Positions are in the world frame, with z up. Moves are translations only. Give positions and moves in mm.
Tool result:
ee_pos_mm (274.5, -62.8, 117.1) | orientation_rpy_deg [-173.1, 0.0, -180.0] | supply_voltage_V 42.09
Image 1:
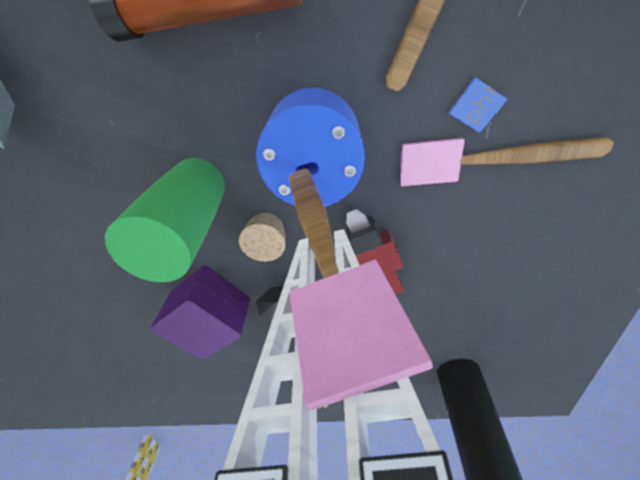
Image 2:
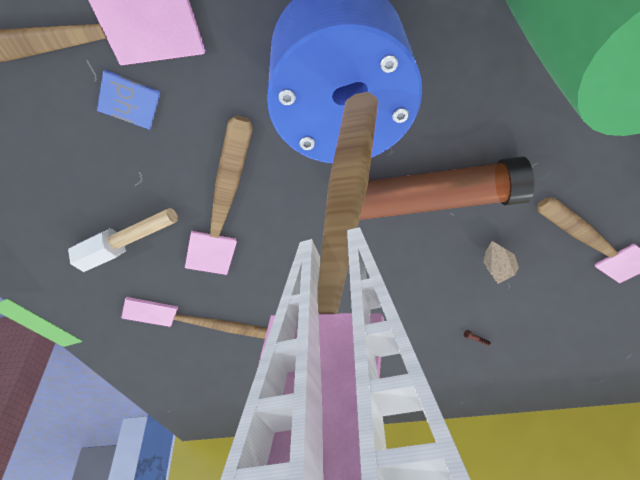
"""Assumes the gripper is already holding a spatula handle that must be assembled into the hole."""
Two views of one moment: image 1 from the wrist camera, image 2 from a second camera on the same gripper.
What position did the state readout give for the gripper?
(274.5, -62.8, 117.1)
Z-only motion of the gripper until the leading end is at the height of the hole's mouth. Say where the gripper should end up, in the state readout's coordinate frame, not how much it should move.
(274.5, -62.8, 113.1)
